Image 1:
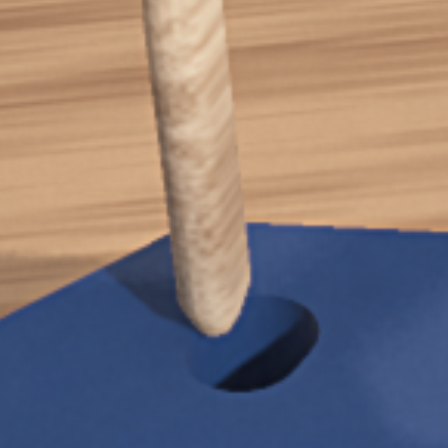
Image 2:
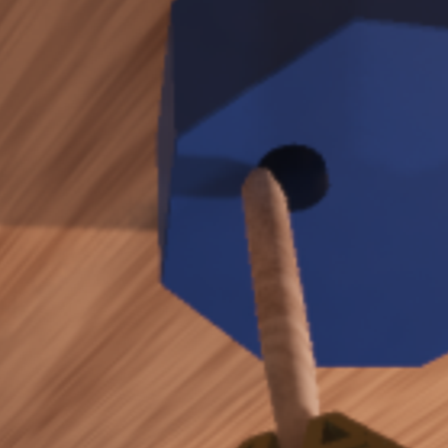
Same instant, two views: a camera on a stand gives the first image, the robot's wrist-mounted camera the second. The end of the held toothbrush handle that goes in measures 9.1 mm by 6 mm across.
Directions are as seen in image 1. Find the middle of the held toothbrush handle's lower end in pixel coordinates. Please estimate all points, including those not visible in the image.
[218, 317]
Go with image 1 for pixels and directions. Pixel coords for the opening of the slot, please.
[252, 342]
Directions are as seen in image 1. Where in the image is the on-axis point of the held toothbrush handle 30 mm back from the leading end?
[190, 76]
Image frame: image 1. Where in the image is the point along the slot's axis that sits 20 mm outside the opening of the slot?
[236, 185]
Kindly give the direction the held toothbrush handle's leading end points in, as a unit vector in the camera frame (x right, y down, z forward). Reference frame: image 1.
[0.06, 0.72, 0.69]
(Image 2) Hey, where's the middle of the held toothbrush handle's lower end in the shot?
[261, 180]
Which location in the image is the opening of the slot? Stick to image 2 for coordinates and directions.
[292, 179]
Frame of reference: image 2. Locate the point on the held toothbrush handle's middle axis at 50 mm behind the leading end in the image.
[300, 437]
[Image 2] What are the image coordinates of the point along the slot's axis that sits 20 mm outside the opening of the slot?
[309, 265]
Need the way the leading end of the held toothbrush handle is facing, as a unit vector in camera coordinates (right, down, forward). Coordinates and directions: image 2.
[-0.13, -0.72, 0.68]
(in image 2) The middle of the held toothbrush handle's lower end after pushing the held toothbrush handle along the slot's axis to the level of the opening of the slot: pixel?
[261, 179]
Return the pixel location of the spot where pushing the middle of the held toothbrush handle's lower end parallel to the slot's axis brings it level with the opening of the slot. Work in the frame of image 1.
[218, 318]
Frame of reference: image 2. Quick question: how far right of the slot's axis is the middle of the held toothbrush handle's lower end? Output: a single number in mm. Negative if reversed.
-5.1
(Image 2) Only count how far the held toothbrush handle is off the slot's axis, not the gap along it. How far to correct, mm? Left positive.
-5.1 mm
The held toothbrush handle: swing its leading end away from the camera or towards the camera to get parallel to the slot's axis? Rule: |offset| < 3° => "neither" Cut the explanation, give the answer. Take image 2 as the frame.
neither
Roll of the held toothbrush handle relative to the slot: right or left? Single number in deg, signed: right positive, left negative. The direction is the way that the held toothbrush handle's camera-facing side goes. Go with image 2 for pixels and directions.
-8
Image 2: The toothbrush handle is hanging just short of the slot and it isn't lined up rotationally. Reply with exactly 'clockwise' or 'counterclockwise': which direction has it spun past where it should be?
counterclockwise
